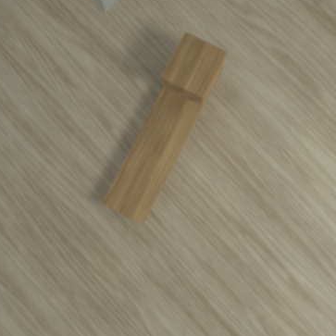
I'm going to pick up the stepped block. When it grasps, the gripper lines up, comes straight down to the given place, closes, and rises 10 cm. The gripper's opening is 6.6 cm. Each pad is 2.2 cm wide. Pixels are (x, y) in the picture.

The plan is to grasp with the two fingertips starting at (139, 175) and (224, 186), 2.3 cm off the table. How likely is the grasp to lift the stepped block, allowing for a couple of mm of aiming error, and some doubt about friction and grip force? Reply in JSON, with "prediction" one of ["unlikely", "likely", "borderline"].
{"prediction": "unlikely"}
